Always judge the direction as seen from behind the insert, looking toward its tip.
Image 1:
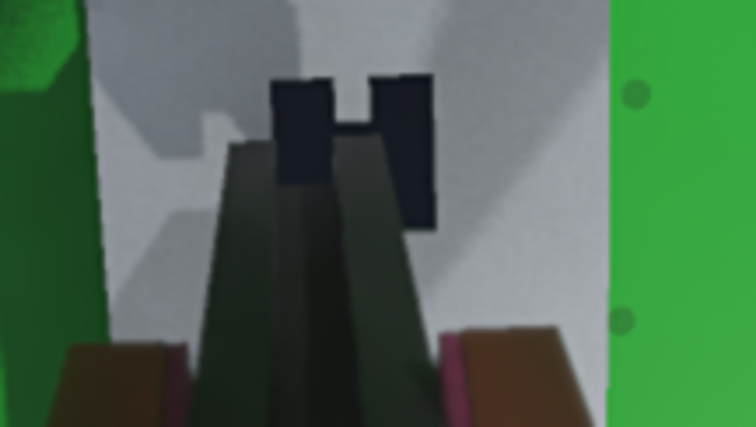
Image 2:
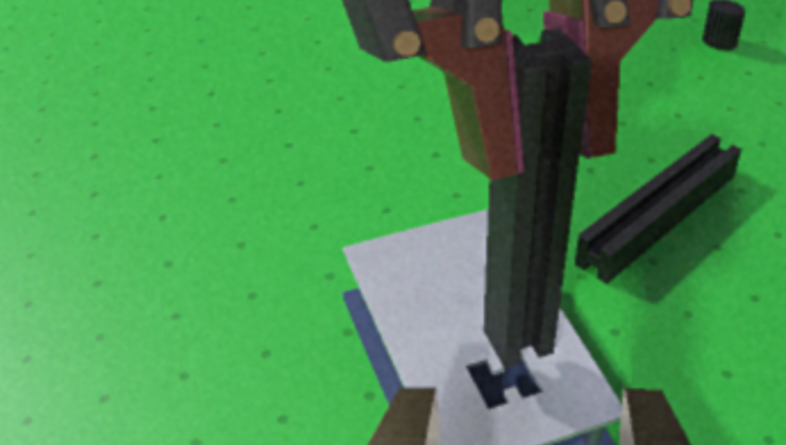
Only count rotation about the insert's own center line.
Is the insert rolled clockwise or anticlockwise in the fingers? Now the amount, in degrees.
0°
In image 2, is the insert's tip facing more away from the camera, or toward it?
Away
